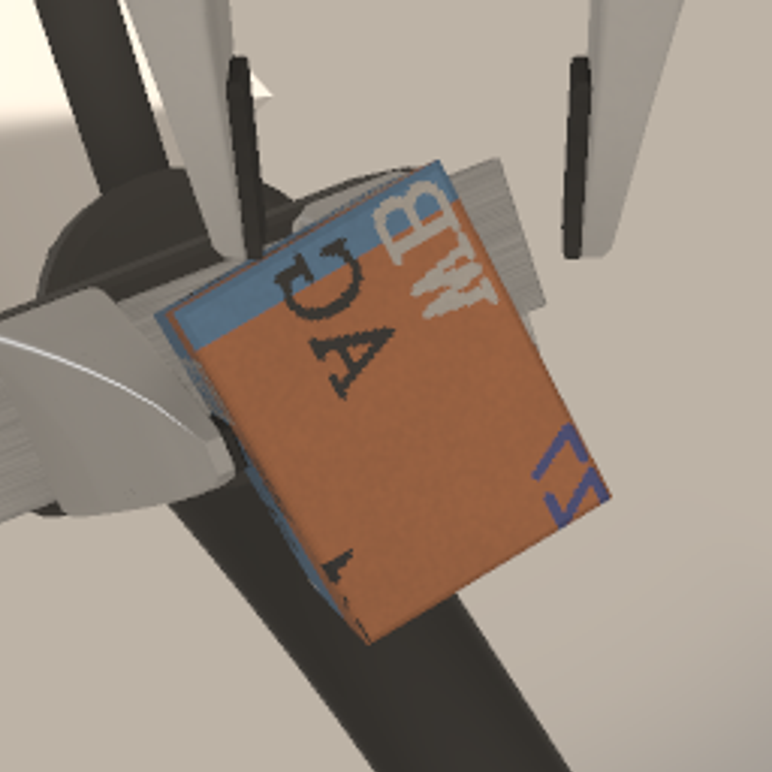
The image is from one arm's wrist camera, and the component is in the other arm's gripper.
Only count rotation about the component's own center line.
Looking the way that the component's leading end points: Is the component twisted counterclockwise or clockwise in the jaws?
clockwise
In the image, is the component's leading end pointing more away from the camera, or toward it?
toward
